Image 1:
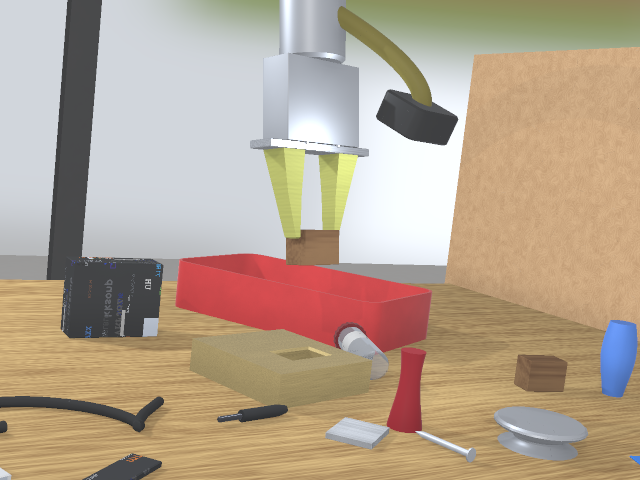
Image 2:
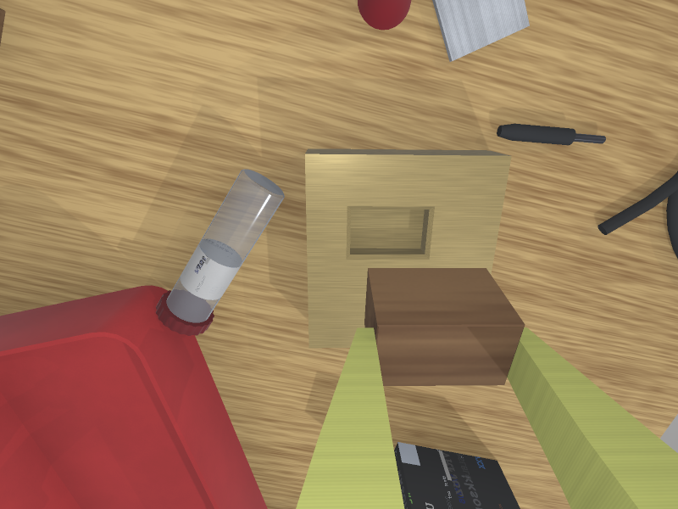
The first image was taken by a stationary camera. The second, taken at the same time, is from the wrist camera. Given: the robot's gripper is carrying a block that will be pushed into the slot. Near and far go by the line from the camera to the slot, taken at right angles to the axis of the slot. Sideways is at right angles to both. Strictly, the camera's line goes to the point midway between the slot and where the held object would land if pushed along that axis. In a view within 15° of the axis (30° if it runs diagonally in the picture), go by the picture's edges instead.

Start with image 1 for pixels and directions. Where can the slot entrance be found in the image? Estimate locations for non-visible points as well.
[300, 353]
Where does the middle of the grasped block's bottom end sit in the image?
[312, 264]
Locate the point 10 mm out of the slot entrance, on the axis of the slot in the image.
[302, 340]
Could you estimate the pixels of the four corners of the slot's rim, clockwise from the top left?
[272, 351], [308, 347], [329, 354], [293, 359]
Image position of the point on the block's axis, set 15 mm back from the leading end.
[312, 245]
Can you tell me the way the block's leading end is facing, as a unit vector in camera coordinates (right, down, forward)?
[0.00, 1.00, 0.00]
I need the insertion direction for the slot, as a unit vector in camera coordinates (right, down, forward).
[-0.11, 0.99, 0.11]
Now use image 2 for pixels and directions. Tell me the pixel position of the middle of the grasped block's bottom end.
[422, 296]
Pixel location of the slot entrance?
[389, 233]
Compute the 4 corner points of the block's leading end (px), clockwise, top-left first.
[367, 267], [485, 267], [472, 321], [364, 322]
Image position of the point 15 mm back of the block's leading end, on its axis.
[434, 327]
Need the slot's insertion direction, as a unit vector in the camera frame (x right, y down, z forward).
[-0.02, -0.36, 0.93]
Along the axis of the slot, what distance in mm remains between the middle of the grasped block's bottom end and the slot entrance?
70.2 mm
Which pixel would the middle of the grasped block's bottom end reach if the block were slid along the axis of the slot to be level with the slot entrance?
[389, 230]
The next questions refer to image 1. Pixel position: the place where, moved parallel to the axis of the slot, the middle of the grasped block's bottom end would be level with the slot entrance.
[302, 353]
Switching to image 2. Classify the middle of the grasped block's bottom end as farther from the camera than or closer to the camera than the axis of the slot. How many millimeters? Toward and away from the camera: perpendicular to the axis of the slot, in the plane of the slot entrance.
1.7 mm closer
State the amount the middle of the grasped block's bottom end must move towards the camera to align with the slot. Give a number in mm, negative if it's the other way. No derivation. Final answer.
-1.7
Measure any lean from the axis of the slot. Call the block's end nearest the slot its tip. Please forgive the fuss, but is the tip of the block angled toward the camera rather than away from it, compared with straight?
Yes
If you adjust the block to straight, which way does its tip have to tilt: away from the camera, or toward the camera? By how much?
Away from the camera, 8 degrees
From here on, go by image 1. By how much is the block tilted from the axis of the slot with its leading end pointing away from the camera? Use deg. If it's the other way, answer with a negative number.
-6
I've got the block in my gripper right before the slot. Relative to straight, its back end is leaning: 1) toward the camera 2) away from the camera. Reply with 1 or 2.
2
